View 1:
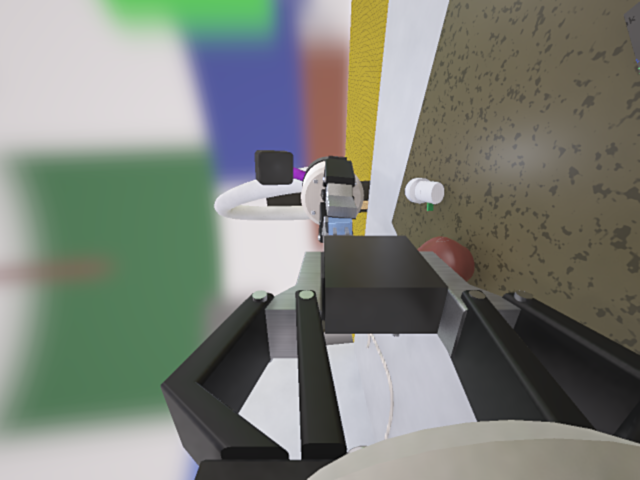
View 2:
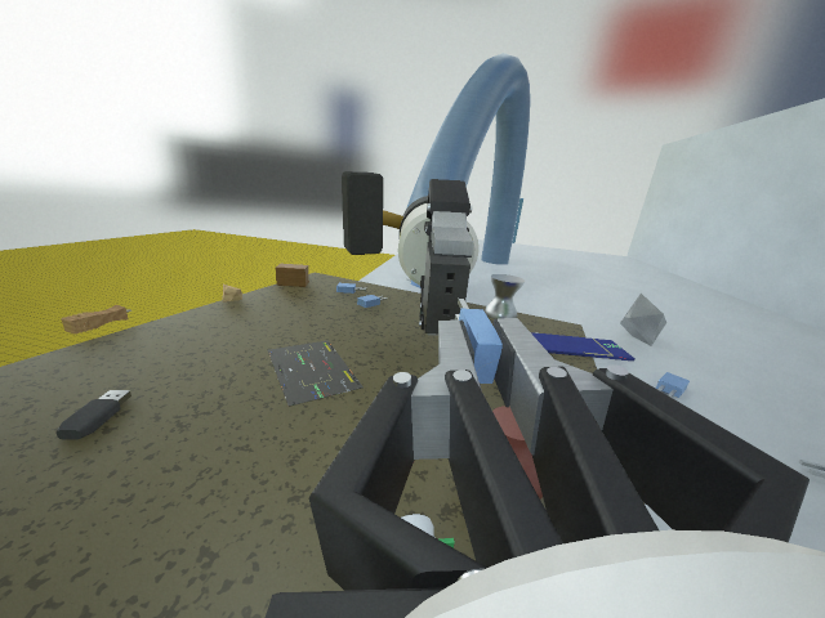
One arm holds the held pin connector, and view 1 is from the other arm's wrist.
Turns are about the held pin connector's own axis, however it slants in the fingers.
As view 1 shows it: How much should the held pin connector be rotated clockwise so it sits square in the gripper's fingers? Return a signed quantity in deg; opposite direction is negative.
8

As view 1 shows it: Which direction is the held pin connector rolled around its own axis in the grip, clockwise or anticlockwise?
Anticlockwise
